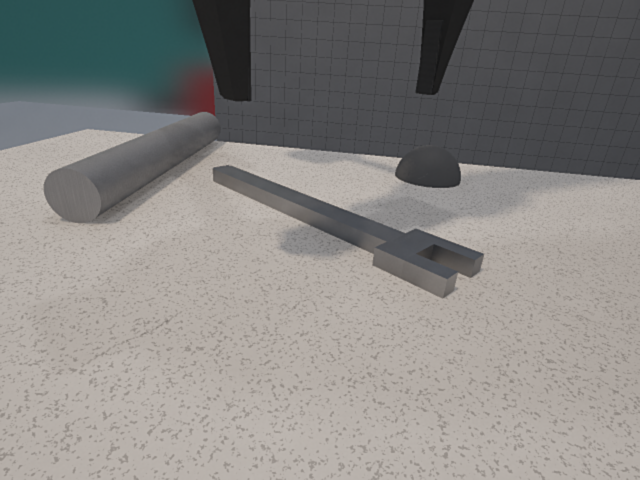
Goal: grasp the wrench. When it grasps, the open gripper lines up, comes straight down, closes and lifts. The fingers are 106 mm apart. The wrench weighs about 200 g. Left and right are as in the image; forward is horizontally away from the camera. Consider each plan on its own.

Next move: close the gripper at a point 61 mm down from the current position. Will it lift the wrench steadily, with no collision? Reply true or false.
true

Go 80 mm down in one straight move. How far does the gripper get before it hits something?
About 66 mm

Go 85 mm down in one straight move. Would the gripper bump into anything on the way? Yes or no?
Yes
